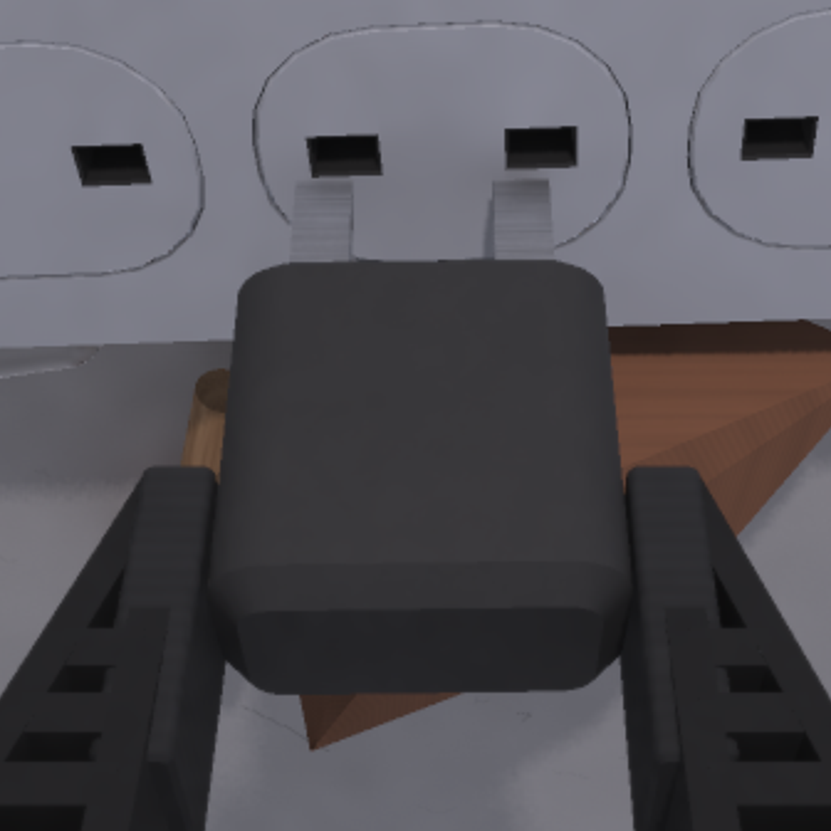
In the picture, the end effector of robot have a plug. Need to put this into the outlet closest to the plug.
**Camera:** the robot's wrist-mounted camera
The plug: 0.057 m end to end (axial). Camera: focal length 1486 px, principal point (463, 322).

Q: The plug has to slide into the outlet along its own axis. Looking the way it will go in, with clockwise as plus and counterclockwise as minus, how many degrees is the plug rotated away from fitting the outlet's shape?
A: +3°
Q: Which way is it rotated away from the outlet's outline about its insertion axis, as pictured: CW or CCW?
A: CW
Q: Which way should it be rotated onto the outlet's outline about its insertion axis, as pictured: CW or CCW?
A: CCW
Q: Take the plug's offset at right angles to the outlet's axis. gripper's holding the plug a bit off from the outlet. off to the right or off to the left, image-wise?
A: to the left
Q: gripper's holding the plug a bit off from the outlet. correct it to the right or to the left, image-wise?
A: to the right
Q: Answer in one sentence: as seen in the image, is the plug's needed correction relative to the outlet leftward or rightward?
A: Its needed correction is rightward.
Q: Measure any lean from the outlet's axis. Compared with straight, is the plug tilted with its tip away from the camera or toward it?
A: It's tilted with its tip toward the camera.
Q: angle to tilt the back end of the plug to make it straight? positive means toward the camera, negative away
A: +7°
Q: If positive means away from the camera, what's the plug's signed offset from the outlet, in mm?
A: +4.2 mm
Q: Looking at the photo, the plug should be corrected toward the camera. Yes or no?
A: Yes
